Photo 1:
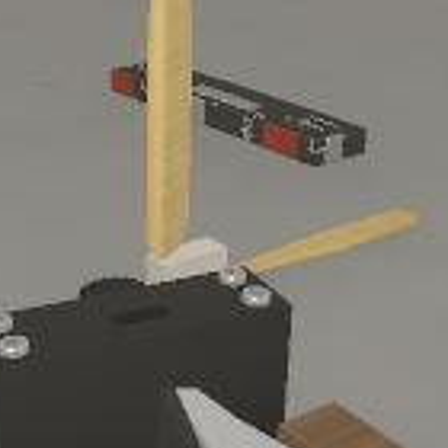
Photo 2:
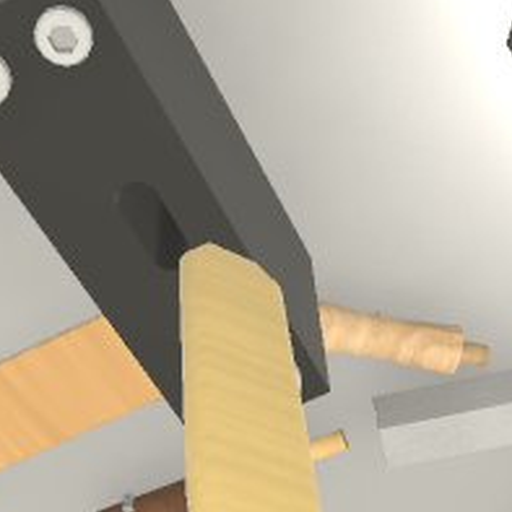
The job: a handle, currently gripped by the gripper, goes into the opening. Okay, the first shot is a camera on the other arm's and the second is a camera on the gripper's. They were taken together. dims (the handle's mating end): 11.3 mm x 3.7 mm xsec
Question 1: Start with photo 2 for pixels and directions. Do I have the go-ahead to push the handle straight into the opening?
Not yet. Tilt the handle's tail end 2.1° to the left, pivoting on its leading end. Twist it 35.3° clockwise, as seen from its tail end. Shift the handle 8 mm to the left and 6 mm away from the viewer. Then slide it straight in.

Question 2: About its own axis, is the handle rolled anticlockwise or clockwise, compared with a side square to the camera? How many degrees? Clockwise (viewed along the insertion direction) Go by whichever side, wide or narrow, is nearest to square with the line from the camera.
32.0° clockwise

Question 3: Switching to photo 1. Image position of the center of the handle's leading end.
(166, 252)

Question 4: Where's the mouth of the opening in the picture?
(140, 315)

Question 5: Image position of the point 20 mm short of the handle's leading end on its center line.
(169, 148)

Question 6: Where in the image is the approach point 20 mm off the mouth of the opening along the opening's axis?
(139, 220)

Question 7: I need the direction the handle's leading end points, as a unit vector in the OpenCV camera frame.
[0.05, 0.87, 0.50]

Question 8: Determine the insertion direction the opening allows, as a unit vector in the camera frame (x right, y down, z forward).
[0.06, 0.89, 0.46]

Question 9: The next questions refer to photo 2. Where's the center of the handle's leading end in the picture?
(228, 261)

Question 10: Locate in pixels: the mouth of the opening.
(154, 227)

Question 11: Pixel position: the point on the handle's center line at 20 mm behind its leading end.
(240, 368)

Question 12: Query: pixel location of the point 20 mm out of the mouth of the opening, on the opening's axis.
(147, 318)

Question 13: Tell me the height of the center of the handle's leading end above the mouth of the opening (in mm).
17

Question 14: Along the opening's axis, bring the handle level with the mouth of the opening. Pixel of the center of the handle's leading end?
(226, 186)

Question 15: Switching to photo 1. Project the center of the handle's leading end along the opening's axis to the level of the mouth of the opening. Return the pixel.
(166, 337)
